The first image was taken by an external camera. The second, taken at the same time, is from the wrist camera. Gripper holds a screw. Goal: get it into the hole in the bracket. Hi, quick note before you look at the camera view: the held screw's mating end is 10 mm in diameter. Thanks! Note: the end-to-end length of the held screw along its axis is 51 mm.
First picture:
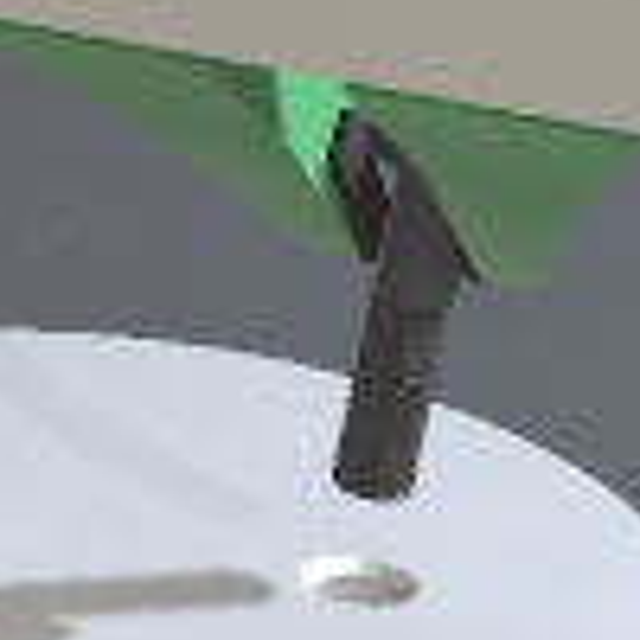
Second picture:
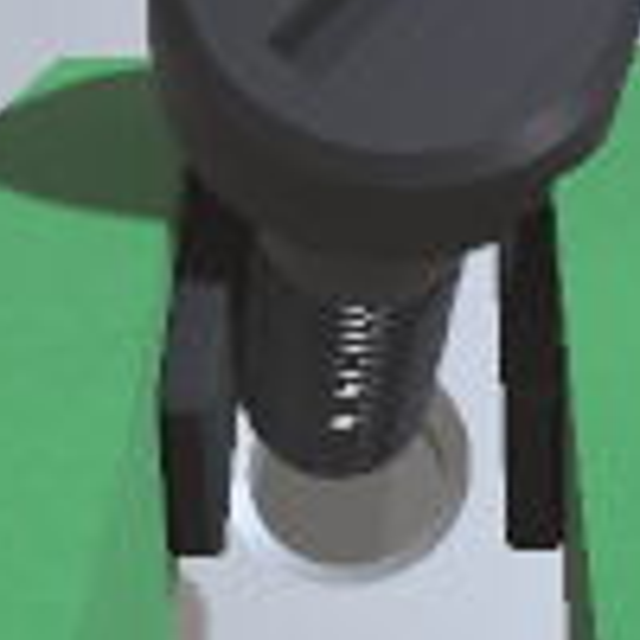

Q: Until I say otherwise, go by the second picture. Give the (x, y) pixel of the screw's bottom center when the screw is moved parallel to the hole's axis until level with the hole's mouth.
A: (345, 464)
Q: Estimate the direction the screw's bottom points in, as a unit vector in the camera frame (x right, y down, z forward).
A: [-0.03, 0.31, 0.95]
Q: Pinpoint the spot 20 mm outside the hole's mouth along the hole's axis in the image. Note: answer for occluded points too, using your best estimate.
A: (327, 342)
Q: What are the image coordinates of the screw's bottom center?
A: (335, 391)
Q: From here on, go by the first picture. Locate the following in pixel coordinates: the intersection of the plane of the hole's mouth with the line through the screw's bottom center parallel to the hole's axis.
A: (360, 581)
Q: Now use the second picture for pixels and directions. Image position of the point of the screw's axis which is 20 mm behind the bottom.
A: (356, 249)
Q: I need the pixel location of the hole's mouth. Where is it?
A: (344, 463)
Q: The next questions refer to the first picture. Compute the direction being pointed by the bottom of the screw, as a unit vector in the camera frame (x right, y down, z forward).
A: [-0.12, 0.91, 0.39]
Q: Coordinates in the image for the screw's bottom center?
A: (371, 485)
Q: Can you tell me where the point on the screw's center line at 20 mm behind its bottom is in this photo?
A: (405, 331)
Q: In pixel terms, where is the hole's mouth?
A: (359, 581)
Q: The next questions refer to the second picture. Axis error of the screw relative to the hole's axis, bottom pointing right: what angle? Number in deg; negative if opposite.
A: -5.5
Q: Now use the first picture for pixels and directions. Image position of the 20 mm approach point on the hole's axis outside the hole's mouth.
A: (377, 426)
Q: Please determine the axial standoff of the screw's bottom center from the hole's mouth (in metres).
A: 0.0124
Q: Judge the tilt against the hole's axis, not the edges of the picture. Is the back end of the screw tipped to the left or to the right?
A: right
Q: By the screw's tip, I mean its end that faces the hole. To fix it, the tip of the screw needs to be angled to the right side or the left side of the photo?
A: It needs to be angled to the right side.
